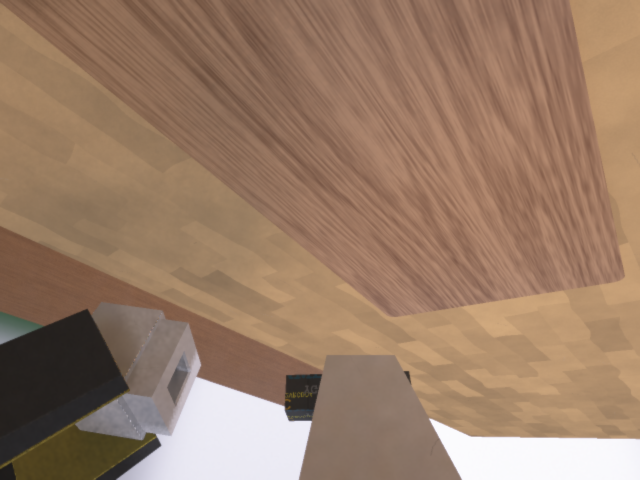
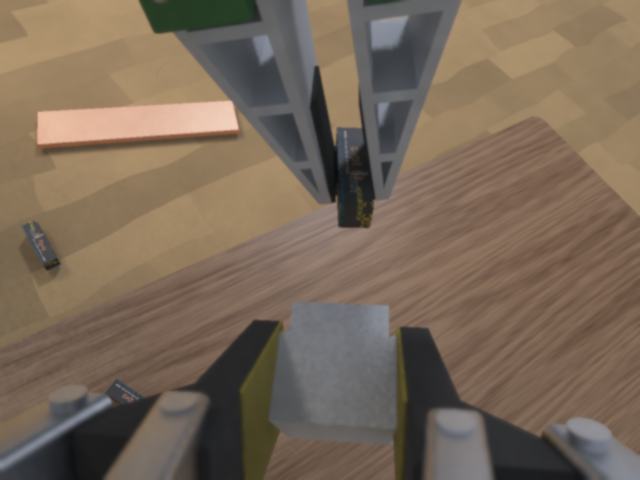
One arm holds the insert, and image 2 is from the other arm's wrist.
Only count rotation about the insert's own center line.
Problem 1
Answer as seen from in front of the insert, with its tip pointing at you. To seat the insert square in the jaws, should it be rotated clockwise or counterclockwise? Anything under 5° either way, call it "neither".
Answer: Counterclockwise

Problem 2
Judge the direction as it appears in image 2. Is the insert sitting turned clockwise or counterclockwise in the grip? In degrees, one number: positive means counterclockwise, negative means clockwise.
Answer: -12.4
